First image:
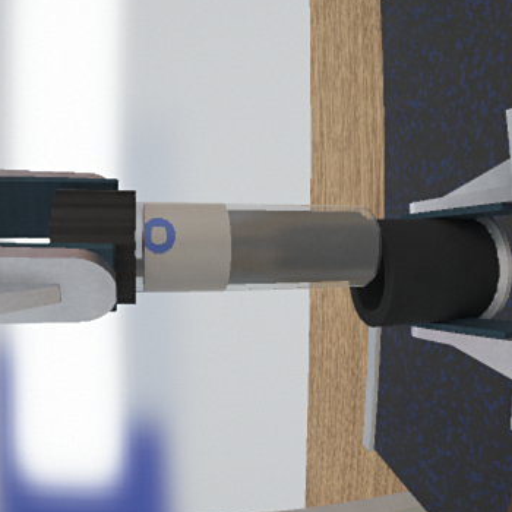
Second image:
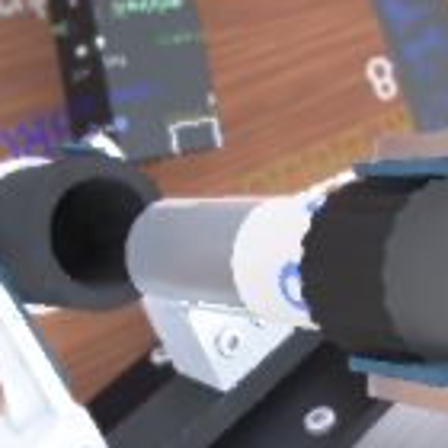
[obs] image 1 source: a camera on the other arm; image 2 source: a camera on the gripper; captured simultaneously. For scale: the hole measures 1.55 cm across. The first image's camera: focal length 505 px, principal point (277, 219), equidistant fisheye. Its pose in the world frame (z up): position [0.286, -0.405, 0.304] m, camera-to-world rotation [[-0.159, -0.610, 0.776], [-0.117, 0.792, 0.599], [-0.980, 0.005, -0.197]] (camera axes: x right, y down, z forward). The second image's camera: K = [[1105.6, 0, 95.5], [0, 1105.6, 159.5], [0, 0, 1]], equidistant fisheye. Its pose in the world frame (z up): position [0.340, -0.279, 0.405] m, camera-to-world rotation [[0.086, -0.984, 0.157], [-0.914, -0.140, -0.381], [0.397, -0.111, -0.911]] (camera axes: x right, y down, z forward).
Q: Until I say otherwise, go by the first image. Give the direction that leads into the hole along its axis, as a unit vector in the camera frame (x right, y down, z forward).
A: [0.97, 0.00, 0.23]

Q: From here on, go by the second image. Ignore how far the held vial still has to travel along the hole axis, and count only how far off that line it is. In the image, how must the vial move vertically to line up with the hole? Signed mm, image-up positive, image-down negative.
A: +3 mm

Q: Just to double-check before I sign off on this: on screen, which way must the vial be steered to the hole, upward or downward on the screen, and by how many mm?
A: Upward, 3 mm

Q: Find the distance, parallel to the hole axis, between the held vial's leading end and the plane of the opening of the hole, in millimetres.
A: 4 mm

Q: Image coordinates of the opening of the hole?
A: (103, 232)

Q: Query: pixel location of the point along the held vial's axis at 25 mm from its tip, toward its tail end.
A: (277, 259)

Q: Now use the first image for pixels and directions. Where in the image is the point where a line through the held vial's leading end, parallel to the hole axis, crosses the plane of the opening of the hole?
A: (382, 245)

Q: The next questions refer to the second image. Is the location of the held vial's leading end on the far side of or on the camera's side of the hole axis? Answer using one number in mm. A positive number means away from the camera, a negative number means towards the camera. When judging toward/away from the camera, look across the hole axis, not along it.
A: 8

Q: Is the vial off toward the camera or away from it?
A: away

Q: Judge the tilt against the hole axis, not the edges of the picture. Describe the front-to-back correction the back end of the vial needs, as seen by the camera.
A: Leaning toward the camera

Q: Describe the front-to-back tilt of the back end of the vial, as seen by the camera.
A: Leaning away from the camera

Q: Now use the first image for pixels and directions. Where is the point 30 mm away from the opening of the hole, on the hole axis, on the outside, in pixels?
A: (216, 277)

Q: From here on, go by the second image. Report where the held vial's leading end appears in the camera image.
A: (169, 252)

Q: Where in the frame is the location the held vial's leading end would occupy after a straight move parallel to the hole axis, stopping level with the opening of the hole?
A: (157, 252)

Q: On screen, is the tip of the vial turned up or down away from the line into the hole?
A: up

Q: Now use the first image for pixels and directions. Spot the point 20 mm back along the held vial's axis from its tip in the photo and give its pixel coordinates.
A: (259, 247)

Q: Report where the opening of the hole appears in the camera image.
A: (367, 273)

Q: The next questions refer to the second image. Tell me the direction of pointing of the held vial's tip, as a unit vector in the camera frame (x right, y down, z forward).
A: [-0.45, 0.04, 0.89]

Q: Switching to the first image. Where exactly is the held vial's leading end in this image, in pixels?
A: (364, 246)

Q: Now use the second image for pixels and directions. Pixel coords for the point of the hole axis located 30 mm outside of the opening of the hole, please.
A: (215, 226)

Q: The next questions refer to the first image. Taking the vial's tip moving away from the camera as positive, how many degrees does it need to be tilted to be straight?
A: -3.4°

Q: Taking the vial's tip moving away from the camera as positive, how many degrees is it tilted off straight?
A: 3.4°

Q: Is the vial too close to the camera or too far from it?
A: Too close
